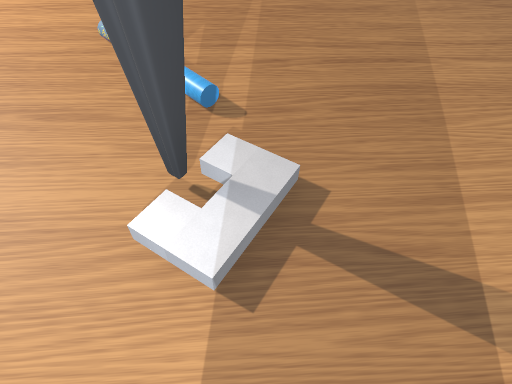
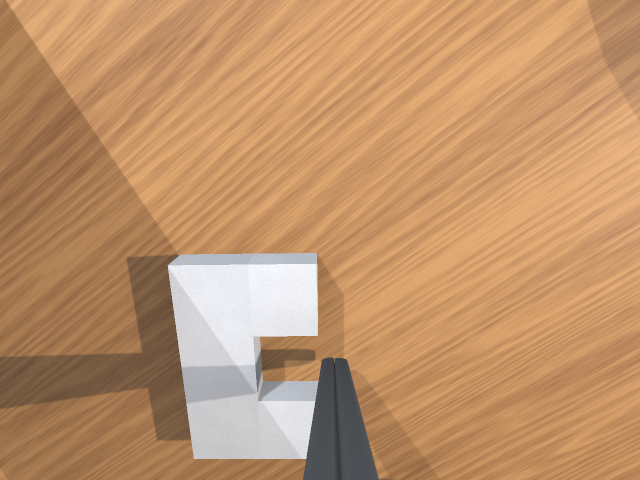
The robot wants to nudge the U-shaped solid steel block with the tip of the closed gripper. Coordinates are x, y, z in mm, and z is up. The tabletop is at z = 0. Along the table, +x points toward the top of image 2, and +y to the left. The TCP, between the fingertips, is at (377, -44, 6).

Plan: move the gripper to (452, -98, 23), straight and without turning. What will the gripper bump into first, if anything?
Nothing

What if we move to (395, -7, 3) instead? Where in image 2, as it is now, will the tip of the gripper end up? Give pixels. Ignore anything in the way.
(231, 311)

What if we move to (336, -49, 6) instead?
(347, 453)
